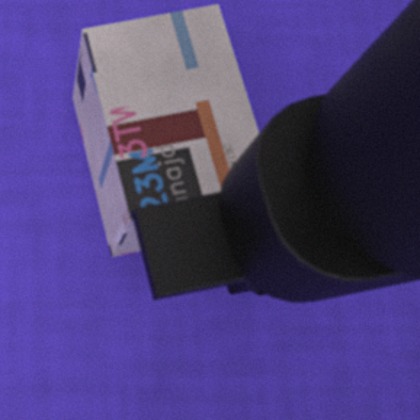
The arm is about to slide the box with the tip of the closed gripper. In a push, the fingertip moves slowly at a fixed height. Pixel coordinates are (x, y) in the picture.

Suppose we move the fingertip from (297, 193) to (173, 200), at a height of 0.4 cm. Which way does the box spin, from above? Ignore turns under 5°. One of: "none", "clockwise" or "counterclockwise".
clockwise
